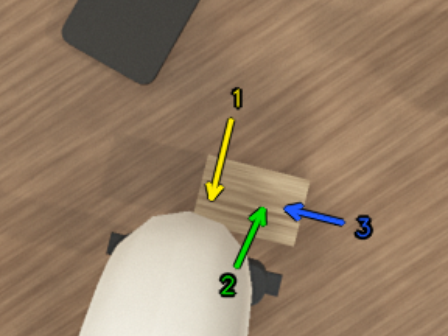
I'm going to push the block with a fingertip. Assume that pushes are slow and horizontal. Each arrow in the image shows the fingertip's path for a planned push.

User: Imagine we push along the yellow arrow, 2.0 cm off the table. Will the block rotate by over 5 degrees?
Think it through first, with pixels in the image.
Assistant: The push goes from (231, 120) to (211, 197).
In the image, it goes mostly down.
The center of mass is at (251, 200).
The push's line passes left of the center of mass.
Pushing down, left of the center of mass, turns it counterclockwise.
Answer: Yes.
